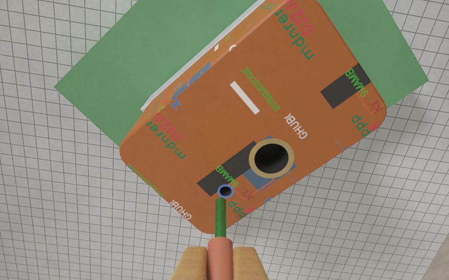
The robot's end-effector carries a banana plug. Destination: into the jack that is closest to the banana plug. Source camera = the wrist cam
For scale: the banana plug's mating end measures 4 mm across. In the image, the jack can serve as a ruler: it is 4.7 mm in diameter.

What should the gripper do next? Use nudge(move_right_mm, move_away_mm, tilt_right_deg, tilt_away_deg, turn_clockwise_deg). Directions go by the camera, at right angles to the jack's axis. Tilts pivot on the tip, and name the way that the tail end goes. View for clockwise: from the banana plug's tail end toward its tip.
nudge(1.8, 1.1, 0, -18, 0)
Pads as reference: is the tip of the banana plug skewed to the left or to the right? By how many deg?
0 degrees
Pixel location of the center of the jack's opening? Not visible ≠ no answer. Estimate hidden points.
[225, 191]
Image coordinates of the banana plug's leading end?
[220, 199]
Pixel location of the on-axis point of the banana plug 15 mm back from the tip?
[220, 235]
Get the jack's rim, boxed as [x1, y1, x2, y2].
[219, 186, 231, 196]
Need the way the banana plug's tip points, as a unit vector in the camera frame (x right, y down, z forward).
[0.00, -0.67, 0.74]
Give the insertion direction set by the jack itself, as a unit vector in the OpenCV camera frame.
[0.00, -0.41, 0.91]
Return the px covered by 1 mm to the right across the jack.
2.5
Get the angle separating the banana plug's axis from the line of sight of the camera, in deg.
53
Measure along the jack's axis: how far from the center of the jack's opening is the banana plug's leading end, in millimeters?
7.1 mm
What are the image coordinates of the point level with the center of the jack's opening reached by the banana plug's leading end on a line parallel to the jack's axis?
[221, 188]
